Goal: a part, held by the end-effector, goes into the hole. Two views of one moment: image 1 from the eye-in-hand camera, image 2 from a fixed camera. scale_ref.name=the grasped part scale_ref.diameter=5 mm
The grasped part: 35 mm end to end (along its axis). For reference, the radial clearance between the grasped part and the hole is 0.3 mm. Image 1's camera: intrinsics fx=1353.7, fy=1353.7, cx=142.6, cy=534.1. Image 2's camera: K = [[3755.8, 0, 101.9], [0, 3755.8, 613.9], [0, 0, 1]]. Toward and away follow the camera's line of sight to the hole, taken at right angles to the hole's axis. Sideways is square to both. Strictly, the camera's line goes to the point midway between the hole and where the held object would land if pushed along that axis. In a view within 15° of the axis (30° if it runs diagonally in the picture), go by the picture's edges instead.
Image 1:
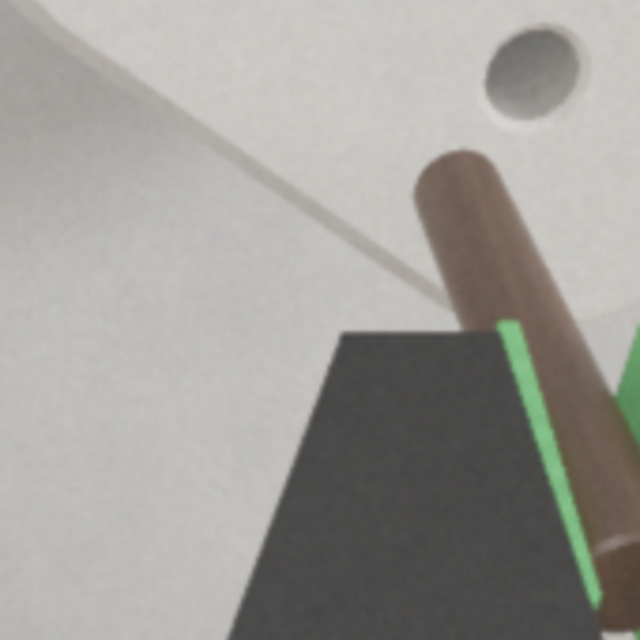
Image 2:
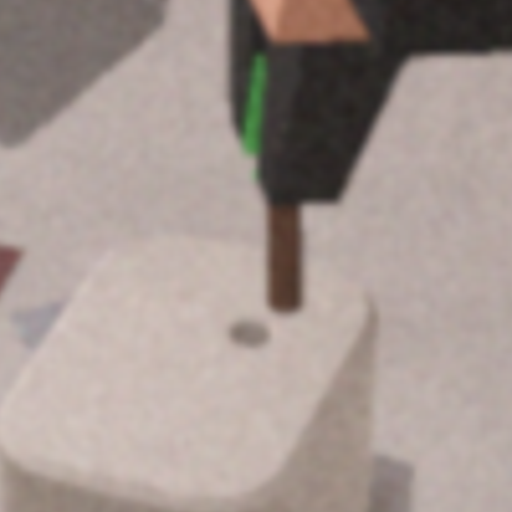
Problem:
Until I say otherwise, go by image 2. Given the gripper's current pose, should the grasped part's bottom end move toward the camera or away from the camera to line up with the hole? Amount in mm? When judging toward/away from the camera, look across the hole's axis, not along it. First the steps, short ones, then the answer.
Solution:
Image 2: tip at x=285, y=304, hole at x=251, y=332
Image 1: tip at x=456, y=189, hole at x=533, y=79
Let g be the gap along the axis, d the offset away from image 2's camera, and s the offset to the right in image 2
s ≈ 4.5 mm
In image 2 it looks 3.8 mm out along the axis: 0.79 g + 0.61 d = 3.8
In image 1 it looks -6.4 mm across the axis (right is positive): 0.61 d - 0.79 s = -6.4
Solving: g = 8.4 mm, d = -4.7 mm
So: 4.7 mm away
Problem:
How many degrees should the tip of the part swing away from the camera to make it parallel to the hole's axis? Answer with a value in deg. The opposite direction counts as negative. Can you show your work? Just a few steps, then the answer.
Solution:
If it were straight, the part would be seen about 52° from end-on
It's seen about 52° from end-on
Its back end leans 52 - 52 = 0°
So: 0
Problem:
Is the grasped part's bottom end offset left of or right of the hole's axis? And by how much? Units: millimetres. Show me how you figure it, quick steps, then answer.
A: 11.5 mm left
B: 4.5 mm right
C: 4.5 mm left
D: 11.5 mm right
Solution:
Tip at x=285, y=304, hole at x=251, y=332
Gap along the axis ≈ 8.5 mm
Pushed straight in, it lands at x=283, y=354
Its miss has a component of 32.8 px right
Scale that way ≈ 7.32 px/mm
Offset = 32.8 / 7.32 = 4.5 mm
So: B
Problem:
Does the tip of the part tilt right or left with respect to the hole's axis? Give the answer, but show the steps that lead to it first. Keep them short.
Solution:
Tip at x=285, y=304
10 mm back along its center line: x=284, y=245
If it were straight, that would be at x=287, y=245
The difference has a component of 3.1 px left
At about 7.53 px/mm, that's 3.1 / 7.53 = 0.4 mm
Its back end leans asin(0.4 / 10) = 2° that way, so its tip points right
So: Right
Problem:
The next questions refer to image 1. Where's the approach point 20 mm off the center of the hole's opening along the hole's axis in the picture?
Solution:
x=622, y=241
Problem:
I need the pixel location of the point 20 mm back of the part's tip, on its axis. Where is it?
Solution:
x=537, y=373
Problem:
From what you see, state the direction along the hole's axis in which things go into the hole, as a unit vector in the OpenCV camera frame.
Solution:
[0.00, -0.65, 0.76]
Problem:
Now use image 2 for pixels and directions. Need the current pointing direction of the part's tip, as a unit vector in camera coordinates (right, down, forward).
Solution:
[0.04, 0.74, 0.68]
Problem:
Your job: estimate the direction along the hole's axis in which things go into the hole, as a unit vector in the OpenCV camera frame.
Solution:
[0.00, 0.74, 0.67]
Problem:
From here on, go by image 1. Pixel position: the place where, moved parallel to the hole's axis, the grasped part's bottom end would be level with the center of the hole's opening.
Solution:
x=432, y=126
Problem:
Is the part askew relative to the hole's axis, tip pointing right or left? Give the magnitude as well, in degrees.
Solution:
1° left
